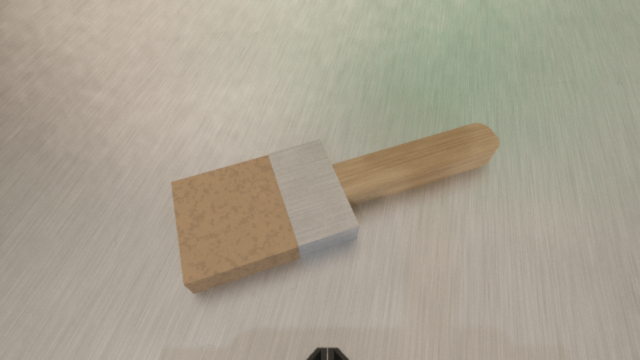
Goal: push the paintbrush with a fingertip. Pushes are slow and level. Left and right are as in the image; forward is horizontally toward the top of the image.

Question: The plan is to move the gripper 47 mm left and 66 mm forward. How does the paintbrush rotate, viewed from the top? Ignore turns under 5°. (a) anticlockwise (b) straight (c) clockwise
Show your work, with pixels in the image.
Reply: The push goes from [327, 356] to [220, 191].
In the image, it goes mostly up.
The center of mass is at [319, 192].
The push's line passes left of the center of mass.
Pushing up, left of the center of mass, turns it clockwise.
Answer: c
